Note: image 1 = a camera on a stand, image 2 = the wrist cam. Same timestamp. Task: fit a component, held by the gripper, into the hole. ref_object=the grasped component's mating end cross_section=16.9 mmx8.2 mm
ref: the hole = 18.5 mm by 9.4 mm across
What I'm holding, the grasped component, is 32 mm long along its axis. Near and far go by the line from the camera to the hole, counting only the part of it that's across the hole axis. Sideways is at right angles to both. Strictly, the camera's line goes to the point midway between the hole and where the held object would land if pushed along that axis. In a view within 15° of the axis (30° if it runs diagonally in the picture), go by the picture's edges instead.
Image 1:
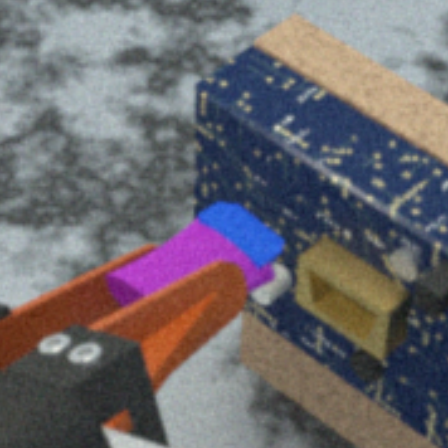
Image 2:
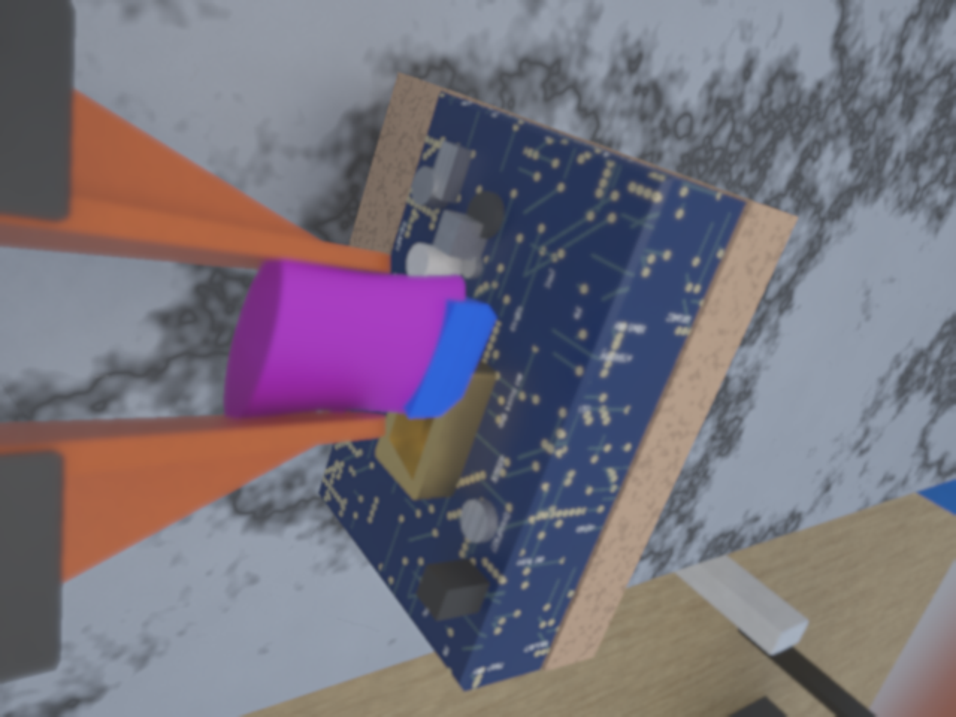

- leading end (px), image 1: (258, 233)
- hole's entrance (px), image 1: (340, 307)
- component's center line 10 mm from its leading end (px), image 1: (223, 256)
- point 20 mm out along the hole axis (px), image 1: (273, 363)
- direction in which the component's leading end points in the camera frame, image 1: [0.67, -0.48, 0.57]
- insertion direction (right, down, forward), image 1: [0.68, -0.55, 0.49]
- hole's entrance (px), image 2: (414, 415)
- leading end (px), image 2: (465, 347)
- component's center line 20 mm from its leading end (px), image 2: (344, 343)
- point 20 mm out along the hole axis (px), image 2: (300, 415)
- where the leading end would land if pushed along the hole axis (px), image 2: (495, 349)
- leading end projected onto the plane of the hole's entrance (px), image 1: (277, 219)
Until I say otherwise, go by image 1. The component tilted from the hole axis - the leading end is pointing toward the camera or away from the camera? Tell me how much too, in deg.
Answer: away, 5 degrees
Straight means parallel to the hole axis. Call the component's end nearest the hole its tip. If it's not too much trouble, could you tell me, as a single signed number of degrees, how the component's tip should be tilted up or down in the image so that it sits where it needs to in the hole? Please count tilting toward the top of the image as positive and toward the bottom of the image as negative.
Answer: +3°
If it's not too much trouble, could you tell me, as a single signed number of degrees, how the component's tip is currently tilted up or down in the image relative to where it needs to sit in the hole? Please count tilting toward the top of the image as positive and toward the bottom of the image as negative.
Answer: -3°
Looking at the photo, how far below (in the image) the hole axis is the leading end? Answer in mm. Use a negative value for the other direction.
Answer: -21.6
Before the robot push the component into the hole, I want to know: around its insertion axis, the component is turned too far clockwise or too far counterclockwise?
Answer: Too far clockwise
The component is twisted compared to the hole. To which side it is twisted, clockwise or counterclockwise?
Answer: Clockwise
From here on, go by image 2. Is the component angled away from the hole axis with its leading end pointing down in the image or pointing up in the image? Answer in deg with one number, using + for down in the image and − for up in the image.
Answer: -2
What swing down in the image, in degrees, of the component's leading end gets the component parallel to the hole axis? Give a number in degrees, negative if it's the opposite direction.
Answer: 2
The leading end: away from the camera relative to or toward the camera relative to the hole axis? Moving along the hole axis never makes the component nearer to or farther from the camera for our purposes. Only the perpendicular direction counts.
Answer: toward
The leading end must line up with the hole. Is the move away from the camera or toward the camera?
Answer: away
